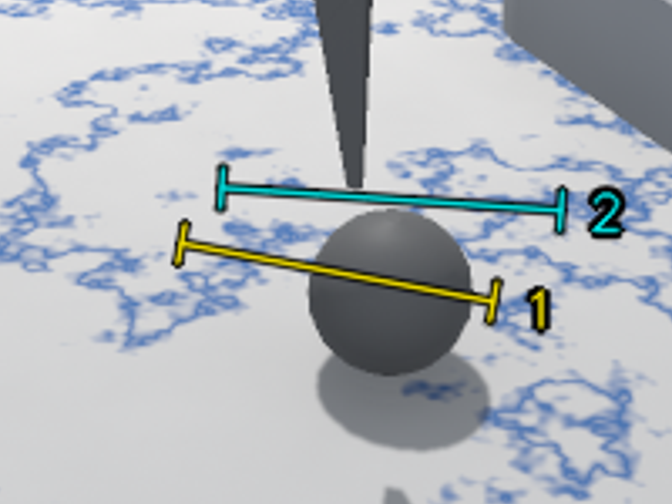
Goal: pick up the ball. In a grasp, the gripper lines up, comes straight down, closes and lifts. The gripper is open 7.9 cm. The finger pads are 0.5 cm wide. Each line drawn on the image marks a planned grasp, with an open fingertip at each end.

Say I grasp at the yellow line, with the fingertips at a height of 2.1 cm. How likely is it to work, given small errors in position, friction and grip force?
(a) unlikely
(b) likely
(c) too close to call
b
